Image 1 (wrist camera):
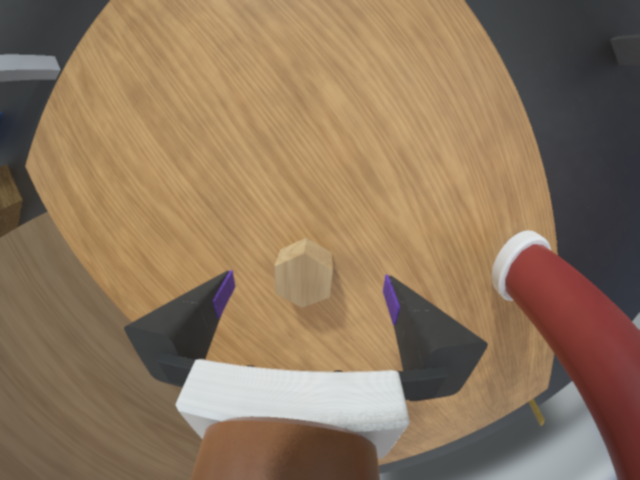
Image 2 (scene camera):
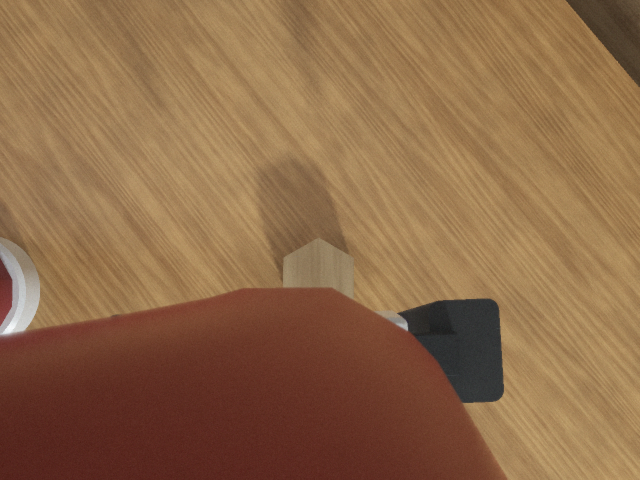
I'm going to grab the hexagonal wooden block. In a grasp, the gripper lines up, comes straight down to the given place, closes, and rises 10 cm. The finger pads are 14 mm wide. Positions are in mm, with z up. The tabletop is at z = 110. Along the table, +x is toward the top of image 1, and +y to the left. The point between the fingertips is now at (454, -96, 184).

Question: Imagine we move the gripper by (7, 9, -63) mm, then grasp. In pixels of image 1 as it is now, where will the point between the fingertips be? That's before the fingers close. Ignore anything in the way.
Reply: (302, 236)

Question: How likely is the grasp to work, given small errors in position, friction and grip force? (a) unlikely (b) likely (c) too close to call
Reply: a
